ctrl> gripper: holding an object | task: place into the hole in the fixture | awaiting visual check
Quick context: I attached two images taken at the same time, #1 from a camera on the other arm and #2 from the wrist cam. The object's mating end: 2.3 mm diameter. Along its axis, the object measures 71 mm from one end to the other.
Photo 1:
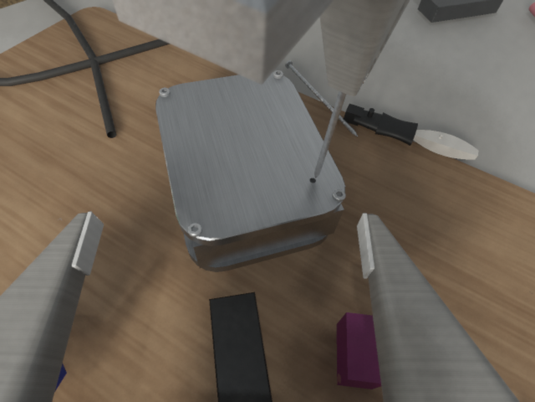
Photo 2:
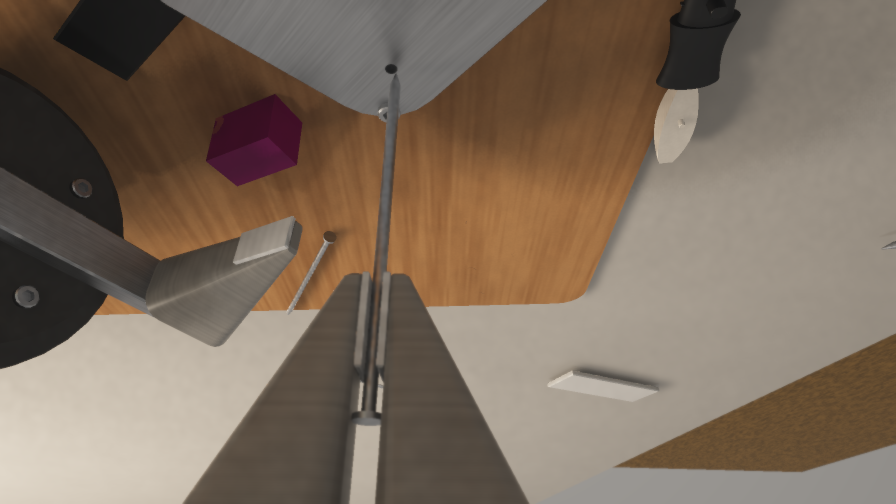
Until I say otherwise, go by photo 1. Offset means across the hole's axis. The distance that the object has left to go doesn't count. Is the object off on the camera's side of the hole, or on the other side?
the other side
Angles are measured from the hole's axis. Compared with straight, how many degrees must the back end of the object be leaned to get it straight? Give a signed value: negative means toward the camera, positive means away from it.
+3°
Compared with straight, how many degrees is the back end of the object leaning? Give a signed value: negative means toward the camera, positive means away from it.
-3°
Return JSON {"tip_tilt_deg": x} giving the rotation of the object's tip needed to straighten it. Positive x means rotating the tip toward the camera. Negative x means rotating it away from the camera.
{"tip_tilt_deg": 3}
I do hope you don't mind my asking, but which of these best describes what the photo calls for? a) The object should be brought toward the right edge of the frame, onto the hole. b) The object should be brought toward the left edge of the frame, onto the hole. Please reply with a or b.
b
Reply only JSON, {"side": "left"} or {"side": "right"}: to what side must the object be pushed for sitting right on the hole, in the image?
{"side": "left"}
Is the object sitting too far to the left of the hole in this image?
No
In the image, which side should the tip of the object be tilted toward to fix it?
Right
